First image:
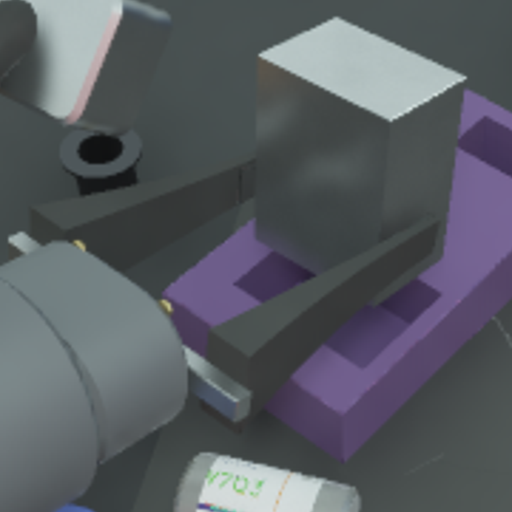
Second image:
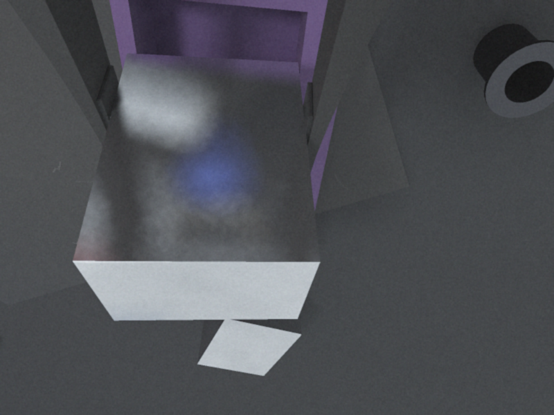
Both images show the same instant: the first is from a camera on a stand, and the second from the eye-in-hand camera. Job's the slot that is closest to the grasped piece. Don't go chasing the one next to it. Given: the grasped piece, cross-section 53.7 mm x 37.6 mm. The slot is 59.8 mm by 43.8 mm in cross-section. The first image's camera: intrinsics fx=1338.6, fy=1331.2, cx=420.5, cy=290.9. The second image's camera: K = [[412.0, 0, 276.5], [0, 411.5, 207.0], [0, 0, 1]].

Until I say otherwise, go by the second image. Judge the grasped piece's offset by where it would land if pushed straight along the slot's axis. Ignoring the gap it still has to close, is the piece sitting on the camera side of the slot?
No
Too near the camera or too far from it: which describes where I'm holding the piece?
Too far from it.
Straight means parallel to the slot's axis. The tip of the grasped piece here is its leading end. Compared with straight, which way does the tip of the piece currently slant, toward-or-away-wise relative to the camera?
Toward the camera
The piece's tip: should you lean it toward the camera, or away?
away
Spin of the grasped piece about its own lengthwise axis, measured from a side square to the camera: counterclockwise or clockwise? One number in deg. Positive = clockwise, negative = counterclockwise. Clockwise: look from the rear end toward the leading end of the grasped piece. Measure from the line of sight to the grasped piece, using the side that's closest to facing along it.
-4.2
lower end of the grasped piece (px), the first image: (348, 249)
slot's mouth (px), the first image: (337, 289)
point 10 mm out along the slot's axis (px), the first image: (337, 270)
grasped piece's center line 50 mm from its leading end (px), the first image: (357, 125)
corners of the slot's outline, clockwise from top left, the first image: (232, 284), (315, 215), (443, 294), (362, 370)
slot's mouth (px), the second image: (219, 65)
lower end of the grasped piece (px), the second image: (216, 103)
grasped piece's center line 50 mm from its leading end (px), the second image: (208, 222)
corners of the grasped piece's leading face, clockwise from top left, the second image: (127, 52), (298, 62), (285, 142), (147, 137)
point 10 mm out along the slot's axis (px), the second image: (216, 79)
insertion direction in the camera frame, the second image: [0.01, -0.71, 0.71]
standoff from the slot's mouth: 15 mm
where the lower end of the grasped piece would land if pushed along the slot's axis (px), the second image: (220, 82)
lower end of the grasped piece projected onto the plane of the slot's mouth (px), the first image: (349, 278)
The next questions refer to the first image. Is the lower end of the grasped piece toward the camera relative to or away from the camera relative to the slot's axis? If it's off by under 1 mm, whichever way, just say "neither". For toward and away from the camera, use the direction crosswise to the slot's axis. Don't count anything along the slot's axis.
away
